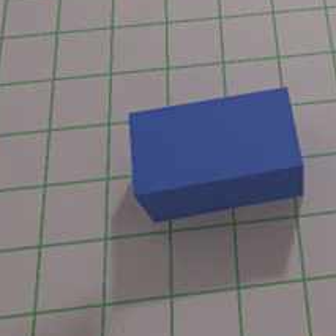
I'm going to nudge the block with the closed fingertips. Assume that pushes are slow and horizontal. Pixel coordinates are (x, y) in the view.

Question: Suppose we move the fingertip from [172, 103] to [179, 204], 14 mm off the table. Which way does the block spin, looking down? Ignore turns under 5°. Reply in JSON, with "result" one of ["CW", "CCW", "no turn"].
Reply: {"result": "CCW"}
